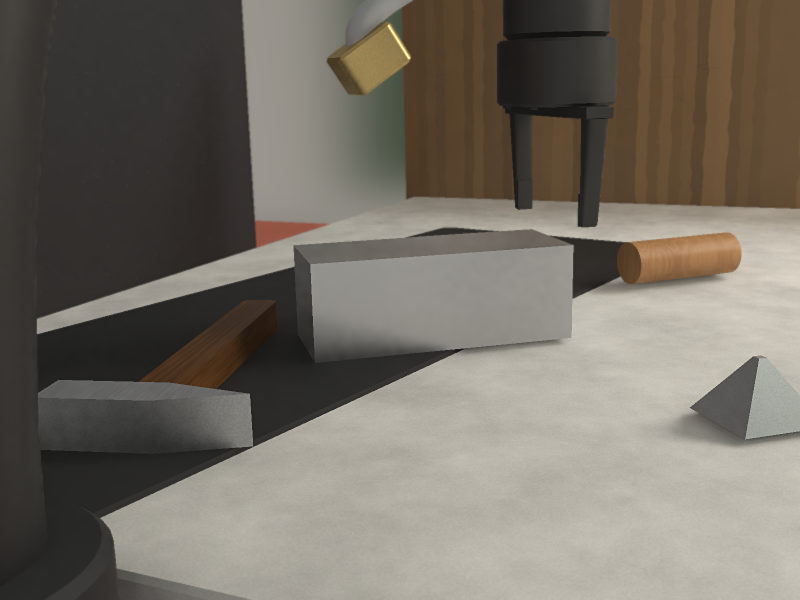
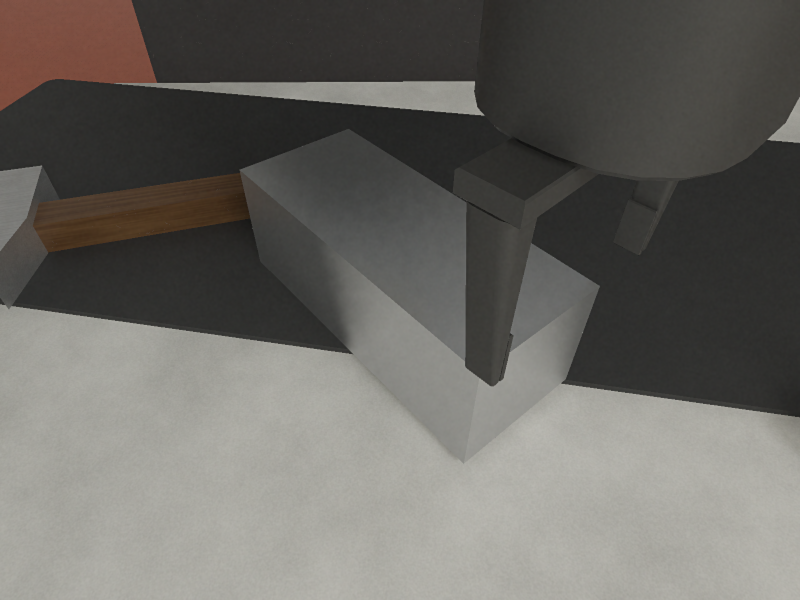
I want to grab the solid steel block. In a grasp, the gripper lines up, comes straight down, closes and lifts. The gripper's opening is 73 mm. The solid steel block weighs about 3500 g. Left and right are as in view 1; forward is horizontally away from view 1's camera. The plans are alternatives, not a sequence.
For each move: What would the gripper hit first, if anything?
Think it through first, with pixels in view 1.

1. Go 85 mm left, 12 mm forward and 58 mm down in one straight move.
Path of the gripper's tip: [553, 217] to [409, 312]
Height above the table: 63 mm to 6 mm
After 19 mm, a finger hits the solid steel block at [563, 245].
Answer: The solid steel block

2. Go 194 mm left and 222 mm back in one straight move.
Path of the gripper's tip: [553, 217] to [102, 323]
Height above the table: 63 mm to 63 mm
Nothing is in the way.
Answer: Nothing

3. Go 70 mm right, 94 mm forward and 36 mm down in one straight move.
Path of the gripper's tip: [553, 217] to [633, 246]
Height above the table: 63 mm to 28 mm
Nothing is in the way.
Answer: Nothing
